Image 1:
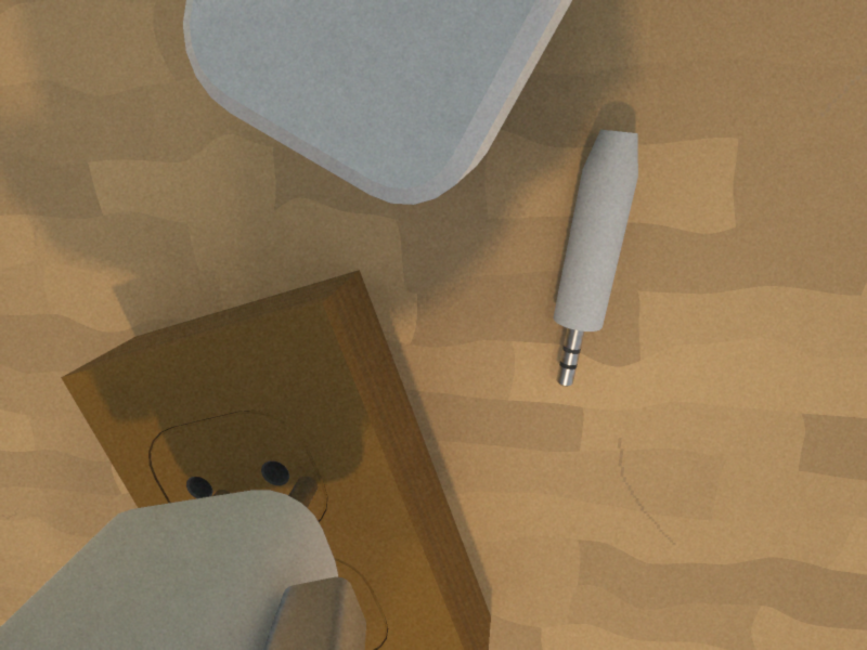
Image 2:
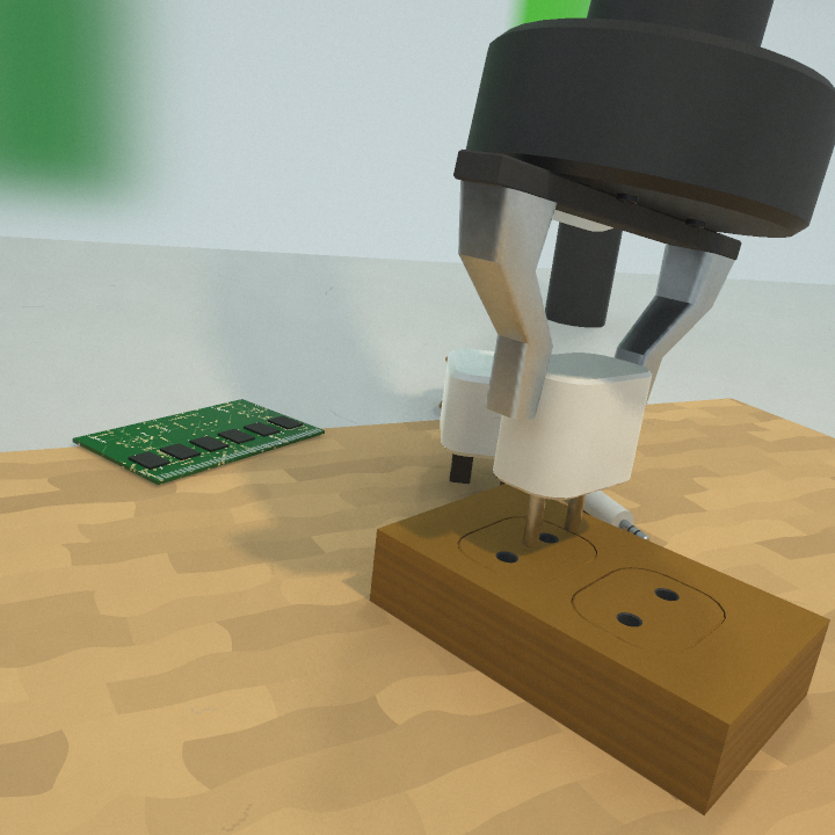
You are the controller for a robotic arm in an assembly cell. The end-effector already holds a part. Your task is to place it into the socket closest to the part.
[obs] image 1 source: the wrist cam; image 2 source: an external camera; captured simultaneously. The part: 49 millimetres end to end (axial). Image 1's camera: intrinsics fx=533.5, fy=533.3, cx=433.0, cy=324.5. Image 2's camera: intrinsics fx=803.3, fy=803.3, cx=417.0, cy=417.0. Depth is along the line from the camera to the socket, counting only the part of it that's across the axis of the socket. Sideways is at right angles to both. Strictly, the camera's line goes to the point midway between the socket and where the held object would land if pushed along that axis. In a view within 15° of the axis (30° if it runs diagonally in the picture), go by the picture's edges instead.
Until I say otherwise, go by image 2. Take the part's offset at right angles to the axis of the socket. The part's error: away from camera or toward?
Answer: Away from the camera.
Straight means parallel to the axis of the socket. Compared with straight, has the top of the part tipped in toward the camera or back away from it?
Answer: It has tipped 2 degrees back away from the camera.
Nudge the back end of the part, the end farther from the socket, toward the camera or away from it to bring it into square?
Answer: Toward the camera
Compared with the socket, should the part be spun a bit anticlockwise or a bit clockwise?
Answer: anticlockwise
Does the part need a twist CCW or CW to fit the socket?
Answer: It needs a 3° twist CCW.
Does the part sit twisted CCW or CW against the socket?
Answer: It sits twisted 3° CW.
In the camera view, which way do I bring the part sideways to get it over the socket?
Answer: To the left
